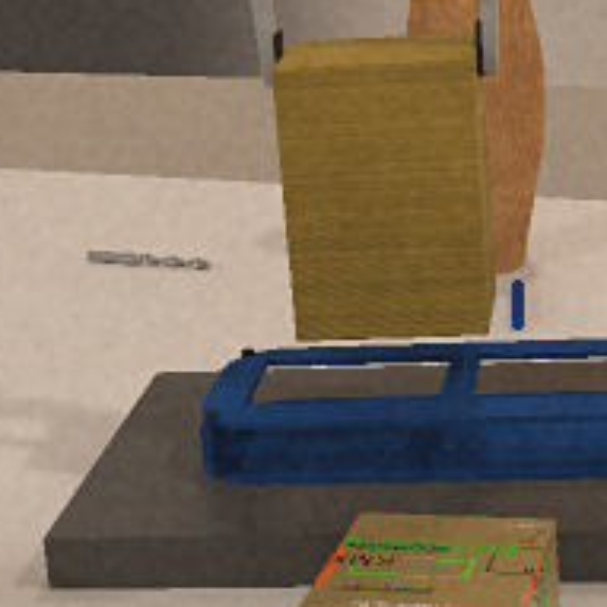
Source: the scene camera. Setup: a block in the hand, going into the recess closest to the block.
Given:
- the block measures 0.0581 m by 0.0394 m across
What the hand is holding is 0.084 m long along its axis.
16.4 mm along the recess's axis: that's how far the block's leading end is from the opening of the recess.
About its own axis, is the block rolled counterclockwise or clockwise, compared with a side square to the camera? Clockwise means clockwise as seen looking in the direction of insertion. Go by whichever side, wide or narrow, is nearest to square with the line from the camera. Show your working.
Across its lower end, its midline runs from (307, 320) to (491, 314)
Square to the camera, that would run from (306, 324) to (491, 310)
So it's rolled about 7° clockwise
=> Clockwise

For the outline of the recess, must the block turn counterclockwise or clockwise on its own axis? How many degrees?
1 deg clockwise

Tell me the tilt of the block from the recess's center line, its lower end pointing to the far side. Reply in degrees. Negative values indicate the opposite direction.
1
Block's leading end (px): (398, 317)
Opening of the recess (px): (349, 379)
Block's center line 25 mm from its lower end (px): (392, 239)
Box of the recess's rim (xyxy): [243, 355, 450, 404]
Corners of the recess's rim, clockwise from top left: (267, 361), (450, 355), (438, 399), (243, 404)
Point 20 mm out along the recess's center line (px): (344, 317)
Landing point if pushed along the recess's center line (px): (402, 367)
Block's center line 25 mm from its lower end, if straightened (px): (393, 239)
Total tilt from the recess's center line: 1 deg
